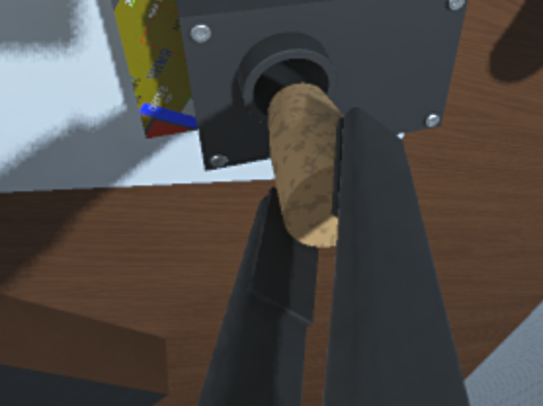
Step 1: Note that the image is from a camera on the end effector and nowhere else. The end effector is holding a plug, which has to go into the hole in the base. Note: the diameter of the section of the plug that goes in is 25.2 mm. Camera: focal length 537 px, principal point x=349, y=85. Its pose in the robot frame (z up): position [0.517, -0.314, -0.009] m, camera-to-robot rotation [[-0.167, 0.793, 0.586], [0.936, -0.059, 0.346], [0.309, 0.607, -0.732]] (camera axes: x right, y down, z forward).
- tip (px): x=298, y=110
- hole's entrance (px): x=291, y=90
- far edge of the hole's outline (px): x=301, y=116
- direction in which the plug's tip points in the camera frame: [-0.29, -0.50, 0.82]
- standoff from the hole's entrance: 10.1 mm
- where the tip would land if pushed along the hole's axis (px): x=291, y=90
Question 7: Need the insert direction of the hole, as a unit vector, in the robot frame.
[0.00, 0.00, -1.00]
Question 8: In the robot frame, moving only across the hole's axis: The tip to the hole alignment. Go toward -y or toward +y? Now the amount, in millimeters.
+y, 0.1 mm
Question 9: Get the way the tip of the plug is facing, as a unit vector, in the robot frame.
[0.13, 0.04, -0.99]
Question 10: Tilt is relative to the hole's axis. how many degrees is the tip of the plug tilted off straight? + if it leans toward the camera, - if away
-8.0°
